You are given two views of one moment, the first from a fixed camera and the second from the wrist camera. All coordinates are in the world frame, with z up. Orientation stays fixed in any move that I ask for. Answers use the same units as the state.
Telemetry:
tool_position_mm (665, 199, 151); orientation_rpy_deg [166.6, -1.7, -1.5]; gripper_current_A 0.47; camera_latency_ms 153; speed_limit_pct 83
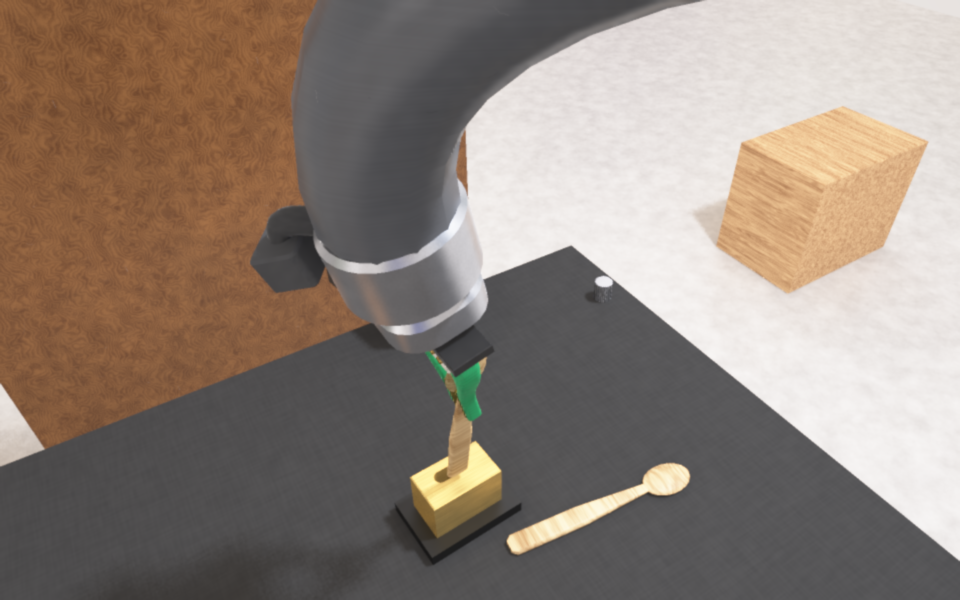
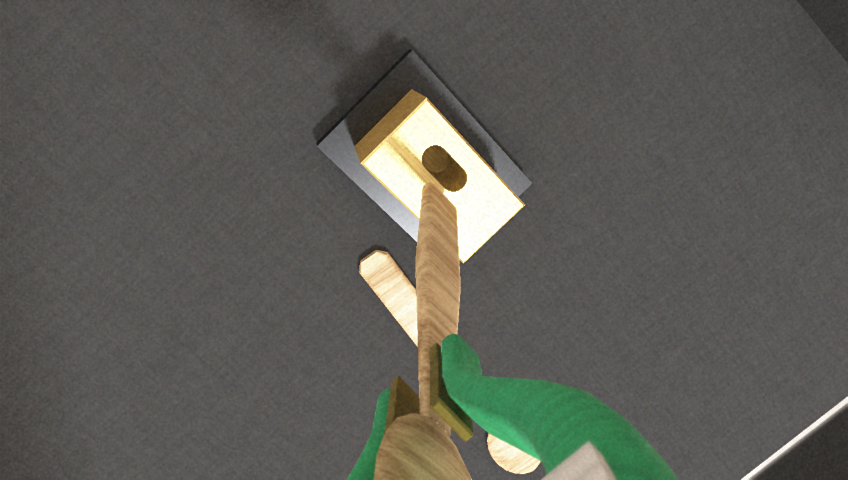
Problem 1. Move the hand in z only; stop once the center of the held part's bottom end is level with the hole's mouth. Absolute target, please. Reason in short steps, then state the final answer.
Now at (665, 199, 151)
Move by (0, 0, -7)
x: 665 + 0 = 665
y: 199 + 0 = 199
z: 151 - 7 = 144
So: (665, 199, 144)
